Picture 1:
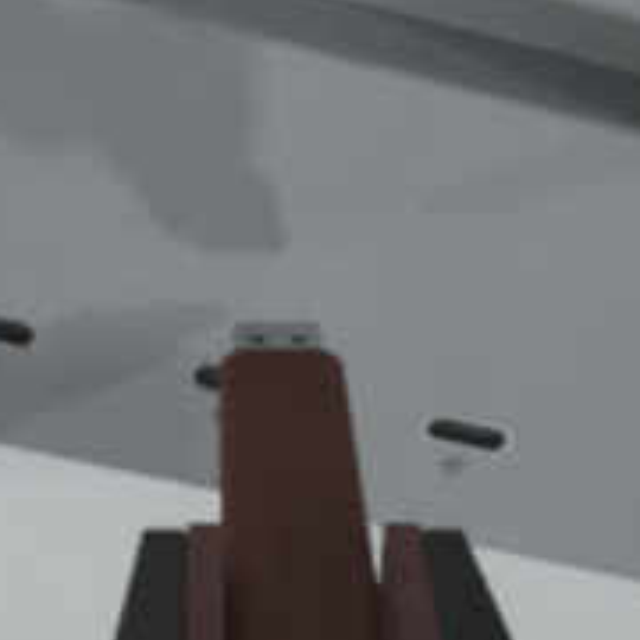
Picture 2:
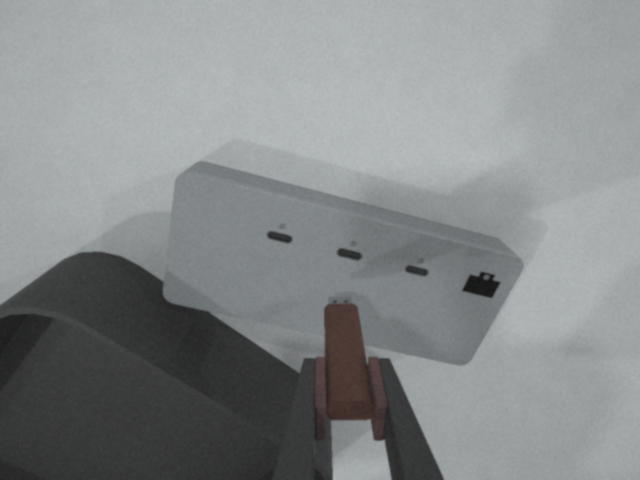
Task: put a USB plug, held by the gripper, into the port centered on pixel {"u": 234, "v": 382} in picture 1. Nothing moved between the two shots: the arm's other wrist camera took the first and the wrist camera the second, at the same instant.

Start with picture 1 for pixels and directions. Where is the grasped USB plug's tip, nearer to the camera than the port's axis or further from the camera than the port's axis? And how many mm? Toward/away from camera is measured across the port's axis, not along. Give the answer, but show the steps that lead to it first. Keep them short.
Picture 1: tip at (276, 330), port at (234, 382)
Picture 2: tip at (339, 299), port at (349, 254)
Let g be the gap along the axis, d the offset away from picture 1's camera, and s the offset to the right in picture 1
s ≈ 4.4 mm
In picture 1 it looks -4.5 mm out along the axis: 0.59 g + 0.8 d - 0.02 s = -4.5
In picture 2 it looks 14.5 mm out along the axis: 0.45 g - 0.89 d - 0.1 s = 14.5
Solving: g = 9.1 mm, d = -12.2 mm
=> Nearer, 12.2 mm

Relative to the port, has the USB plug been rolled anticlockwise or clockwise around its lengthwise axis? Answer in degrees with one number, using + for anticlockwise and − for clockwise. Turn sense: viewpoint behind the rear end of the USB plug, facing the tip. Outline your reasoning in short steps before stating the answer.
Across its tip, its midline runs from (232, 330) to (320, 330)
Matched to the port, that would run from (233, 321) to (319, 340)
So it's rolled about 15° anticlockwise
=> 15
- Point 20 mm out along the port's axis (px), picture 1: (239, 519)
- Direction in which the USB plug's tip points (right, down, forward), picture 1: [0.00, -0.41, 0.91]
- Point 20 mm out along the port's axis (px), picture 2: (354, 284)
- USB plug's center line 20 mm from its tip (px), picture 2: (343, 337)
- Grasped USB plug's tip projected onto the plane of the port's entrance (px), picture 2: (338, 285)
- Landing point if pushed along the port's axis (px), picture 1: (272, 277)
